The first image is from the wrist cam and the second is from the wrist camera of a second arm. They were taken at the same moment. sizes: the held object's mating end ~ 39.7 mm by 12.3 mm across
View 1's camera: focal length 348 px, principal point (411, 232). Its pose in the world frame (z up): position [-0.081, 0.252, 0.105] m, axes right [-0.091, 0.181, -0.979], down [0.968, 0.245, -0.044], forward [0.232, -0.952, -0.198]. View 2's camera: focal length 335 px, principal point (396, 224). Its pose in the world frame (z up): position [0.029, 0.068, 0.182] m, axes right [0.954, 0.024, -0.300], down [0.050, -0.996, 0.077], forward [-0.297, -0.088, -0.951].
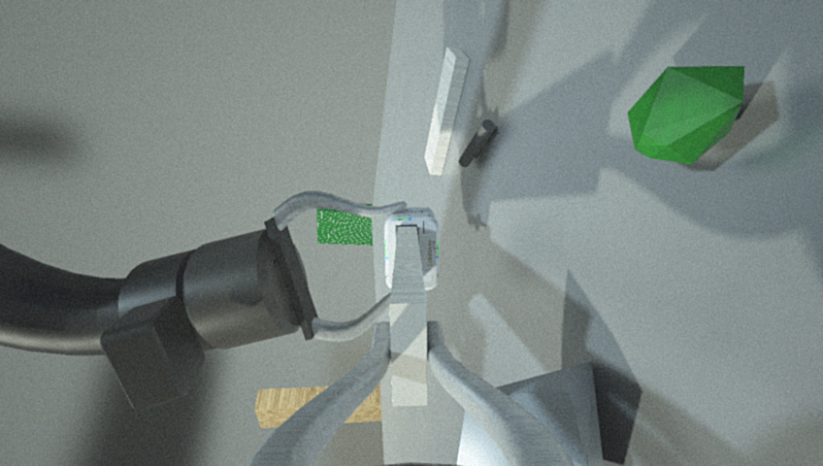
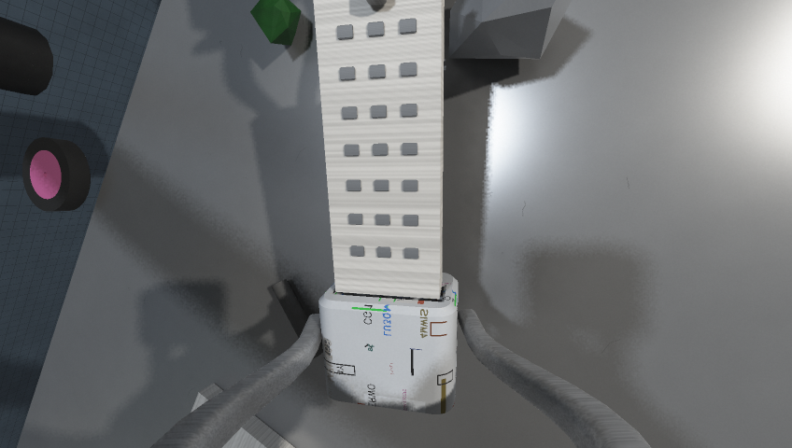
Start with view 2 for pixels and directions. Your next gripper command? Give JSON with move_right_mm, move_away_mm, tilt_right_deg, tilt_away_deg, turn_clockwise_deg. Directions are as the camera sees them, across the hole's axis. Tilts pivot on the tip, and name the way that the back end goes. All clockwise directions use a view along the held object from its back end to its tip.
{"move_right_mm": 0.0, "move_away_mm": 0.0, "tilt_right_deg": 0, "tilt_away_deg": 0, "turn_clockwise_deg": 0}
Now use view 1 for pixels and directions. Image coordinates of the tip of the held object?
(407, 255)
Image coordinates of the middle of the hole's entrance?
(407, 255)
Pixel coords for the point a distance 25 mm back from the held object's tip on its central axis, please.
(407, 267)
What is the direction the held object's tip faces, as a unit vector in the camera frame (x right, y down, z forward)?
[-0.02, -0.23, 0.97]
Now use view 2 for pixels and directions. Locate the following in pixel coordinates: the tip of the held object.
(389, 288)
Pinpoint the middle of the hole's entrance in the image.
(389, 288)
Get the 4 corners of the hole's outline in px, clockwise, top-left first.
(345, 278), (444, 284), (441, 300), (332, 293)
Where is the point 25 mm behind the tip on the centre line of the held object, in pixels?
(387, 226)
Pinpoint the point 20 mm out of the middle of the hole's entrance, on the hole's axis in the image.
(387, 239)
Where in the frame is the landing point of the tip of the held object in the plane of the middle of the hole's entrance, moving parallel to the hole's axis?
(389, 288)
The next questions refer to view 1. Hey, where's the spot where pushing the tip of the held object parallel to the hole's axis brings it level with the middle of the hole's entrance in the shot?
(407, 255)
